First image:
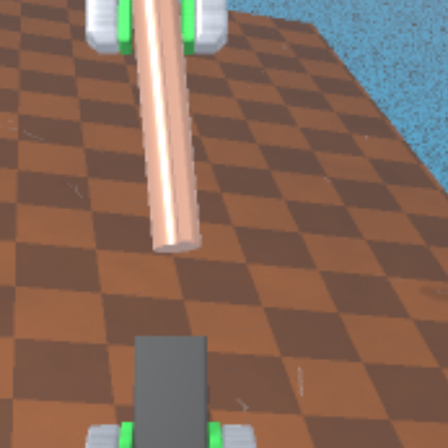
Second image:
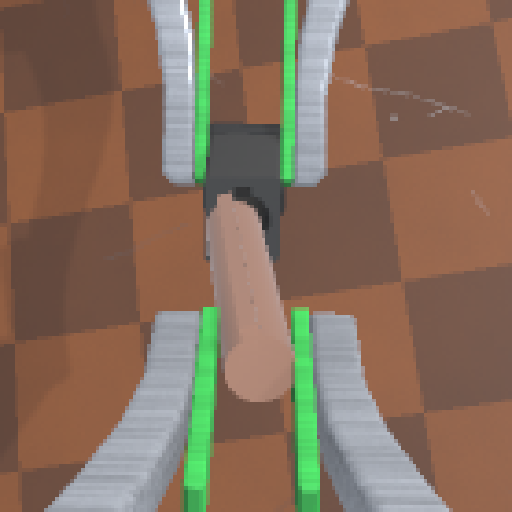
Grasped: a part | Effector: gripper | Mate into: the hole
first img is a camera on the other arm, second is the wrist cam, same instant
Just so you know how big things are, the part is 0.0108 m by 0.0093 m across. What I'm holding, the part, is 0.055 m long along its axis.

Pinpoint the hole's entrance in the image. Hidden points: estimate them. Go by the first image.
[170, 341]
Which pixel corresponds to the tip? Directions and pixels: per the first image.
[177, 247]
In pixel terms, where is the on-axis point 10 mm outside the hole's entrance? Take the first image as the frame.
[170, 292]
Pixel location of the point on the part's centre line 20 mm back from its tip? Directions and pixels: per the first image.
[168, 145]
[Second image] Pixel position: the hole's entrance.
[241, 220]
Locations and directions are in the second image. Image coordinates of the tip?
[233, 227]
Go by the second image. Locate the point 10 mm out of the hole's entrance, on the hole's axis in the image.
[240, 242]
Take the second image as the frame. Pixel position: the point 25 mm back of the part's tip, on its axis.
[243, 281]
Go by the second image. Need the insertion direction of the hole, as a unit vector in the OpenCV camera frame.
[0.01, -0.42, 0.91]
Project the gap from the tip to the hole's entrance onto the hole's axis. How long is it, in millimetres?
17.5 mm
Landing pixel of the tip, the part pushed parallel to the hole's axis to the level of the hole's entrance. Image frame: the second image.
[235, 189]
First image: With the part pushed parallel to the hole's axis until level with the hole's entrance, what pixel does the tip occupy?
[177, 337]
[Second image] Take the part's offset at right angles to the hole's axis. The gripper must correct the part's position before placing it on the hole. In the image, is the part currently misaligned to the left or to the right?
To the left
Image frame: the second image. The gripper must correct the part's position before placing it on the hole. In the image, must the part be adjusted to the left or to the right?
To the right
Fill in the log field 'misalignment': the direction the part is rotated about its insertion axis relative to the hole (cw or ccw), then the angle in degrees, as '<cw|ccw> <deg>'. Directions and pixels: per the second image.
ccw 16
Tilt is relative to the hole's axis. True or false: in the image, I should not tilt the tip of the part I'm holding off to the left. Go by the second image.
True
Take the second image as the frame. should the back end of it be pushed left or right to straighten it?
left
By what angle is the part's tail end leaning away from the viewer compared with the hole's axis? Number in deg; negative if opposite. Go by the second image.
-4
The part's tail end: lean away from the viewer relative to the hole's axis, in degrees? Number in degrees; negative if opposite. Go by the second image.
-4
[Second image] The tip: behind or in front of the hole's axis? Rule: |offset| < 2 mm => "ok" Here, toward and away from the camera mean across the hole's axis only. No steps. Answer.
In front
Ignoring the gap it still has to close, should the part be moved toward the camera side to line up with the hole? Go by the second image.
No
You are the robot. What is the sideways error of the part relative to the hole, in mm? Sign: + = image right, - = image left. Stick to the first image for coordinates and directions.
+1.2 mm
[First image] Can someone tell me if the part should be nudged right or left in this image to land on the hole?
It should be nudged left.
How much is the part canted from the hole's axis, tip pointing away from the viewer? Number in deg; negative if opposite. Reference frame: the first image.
4
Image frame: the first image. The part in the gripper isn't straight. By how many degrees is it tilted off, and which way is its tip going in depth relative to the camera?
4°, tip away from the camera
